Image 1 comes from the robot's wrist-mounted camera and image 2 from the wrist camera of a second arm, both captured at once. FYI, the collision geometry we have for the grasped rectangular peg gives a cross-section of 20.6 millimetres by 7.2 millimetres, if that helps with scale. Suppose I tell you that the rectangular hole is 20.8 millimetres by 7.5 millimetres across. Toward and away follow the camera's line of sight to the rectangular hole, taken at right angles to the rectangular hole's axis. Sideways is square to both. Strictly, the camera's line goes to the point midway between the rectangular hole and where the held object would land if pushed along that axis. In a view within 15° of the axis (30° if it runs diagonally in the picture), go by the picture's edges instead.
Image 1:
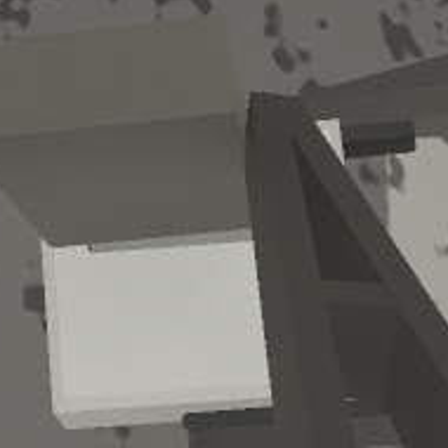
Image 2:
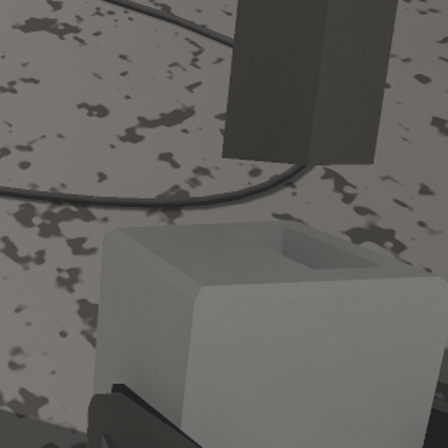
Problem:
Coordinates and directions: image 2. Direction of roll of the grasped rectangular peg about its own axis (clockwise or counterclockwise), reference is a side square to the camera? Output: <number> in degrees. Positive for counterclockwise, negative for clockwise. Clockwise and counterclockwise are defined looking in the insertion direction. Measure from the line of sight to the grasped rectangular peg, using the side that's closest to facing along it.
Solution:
29
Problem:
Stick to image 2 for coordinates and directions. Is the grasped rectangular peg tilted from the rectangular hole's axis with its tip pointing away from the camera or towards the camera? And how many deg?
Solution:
towards, 5°
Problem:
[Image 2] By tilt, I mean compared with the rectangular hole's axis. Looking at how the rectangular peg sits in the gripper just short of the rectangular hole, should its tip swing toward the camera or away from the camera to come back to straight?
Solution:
Its tip should swing 5° away from the camera.
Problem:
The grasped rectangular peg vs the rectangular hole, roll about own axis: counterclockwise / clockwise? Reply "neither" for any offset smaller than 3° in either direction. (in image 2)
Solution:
neither
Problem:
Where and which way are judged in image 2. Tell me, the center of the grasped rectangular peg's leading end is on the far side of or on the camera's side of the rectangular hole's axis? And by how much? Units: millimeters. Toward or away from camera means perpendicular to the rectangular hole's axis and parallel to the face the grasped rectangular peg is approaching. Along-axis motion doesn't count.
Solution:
far side, 3.0 mm
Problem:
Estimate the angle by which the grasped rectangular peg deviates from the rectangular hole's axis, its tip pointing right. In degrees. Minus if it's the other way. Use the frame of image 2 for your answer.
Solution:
1
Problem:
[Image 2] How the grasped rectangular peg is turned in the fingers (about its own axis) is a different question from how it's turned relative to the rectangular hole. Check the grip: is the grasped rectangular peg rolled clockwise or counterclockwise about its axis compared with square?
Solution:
counterclockwise
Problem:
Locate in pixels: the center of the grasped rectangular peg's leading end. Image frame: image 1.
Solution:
(152, 199)
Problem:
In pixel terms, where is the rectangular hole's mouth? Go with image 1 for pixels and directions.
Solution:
(188, 207)
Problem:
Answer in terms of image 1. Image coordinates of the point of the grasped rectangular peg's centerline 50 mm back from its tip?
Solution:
(91, 79)
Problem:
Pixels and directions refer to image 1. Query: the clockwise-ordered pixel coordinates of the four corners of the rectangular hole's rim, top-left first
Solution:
(81, 177), (289, 161), (298, 237), (87, 253)
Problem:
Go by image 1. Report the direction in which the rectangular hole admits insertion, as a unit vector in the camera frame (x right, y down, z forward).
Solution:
[0.07, 0.36, 0.93]
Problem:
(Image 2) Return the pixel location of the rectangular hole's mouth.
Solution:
(297, 245)
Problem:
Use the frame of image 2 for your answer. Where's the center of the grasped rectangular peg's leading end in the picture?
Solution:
(289, 160)
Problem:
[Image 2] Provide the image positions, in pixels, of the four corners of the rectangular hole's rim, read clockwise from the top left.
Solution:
(227, 228), (284, 226), (384, 266), (313, 269)
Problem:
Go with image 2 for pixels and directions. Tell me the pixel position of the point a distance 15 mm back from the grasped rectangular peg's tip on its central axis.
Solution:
(306, 26)
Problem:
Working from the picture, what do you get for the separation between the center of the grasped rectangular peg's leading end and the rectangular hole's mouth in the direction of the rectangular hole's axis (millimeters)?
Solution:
9.5 mm
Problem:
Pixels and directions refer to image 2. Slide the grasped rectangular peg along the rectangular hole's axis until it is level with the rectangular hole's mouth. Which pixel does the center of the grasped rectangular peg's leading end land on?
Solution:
(278, 239)
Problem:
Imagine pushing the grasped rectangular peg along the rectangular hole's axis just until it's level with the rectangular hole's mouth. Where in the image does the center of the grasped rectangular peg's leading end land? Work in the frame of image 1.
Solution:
(152, 214)
